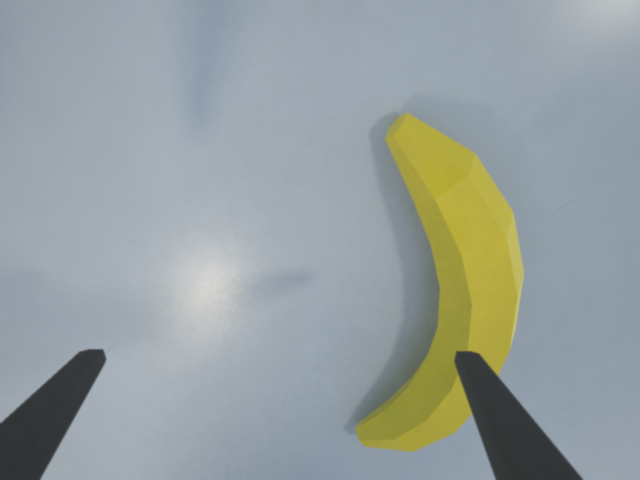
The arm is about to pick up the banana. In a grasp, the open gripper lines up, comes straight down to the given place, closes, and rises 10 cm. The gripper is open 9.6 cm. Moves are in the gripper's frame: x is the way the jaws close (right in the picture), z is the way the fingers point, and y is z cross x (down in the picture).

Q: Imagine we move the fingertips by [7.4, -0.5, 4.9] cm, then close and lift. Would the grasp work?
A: Yes

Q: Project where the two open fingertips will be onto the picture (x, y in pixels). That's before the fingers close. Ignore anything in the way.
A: [359, 251] and [617, 253]

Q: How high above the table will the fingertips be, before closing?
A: 1.1 cm

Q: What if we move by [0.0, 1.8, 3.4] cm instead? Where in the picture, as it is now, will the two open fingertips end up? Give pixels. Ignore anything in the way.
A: [157, 328] and [421, 329]
